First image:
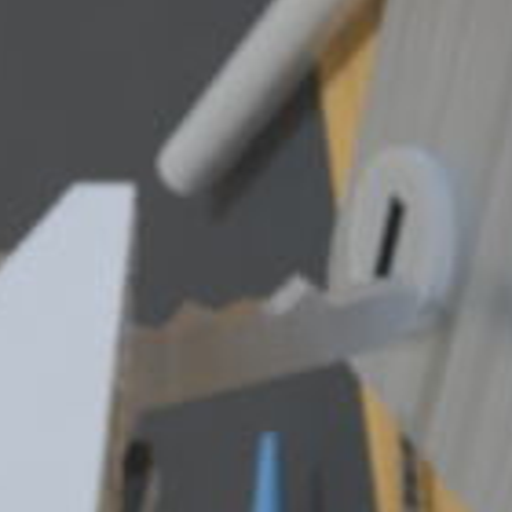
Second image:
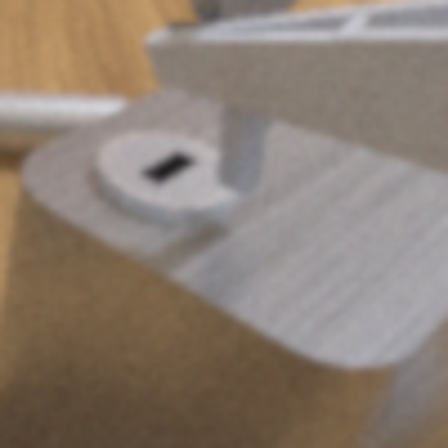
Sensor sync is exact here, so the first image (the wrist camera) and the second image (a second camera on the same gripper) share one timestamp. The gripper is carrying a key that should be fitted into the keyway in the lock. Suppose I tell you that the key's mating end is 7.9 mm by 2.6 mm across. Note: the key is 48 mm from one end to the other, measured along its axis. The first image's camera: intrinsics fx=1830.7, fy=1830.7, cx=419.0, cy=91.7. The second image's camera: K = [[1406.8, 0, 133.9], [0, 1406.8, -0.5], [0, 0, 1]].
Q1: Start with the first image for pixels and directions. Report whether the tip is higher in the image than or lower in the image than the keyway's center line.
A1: lower
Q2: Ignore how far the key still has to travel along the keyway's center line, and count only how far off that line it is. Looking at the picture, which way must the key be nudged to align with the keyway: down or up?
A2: Up
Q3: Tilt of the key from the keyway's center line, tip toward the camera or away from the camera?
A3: toward
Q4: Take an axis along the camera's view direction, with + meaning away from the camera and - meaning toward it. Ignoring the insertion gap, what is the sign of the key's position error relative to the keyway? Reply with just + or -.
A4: -
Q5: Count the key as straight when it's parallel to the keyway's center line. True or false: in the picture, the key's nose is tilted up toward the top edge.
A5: True
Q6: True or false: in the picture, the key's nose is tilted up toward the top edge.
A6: True
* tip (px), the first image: (413, 293)
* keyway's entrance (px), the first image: (389, 241)
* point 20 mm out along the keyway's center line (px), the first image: (182, 237)
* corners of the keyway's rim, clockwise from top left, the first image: (392, 191), (407, 206), (387, 291), (372, 275)
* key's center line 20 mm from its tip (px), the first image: (191, 347)
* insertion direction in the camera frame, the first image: [0.88, 0.06, 0.47]
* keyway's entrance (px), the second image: (169, 168)
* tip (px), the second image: (243, 188)
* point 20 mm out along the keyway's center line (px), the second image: (200, 19)
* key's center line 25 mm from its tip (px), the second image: (261, 15)
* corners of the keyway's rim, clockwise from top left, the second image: (137, 174), (178, 151), (199, 162), (159, 186)
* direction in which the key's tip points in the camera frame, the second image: [-0.03, 0.81, 0.59]
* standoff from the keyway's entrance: 0.0023 m
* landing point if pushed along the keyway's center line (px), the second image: (239, 205)
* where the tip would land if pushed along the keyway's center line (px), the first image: (437, 293)
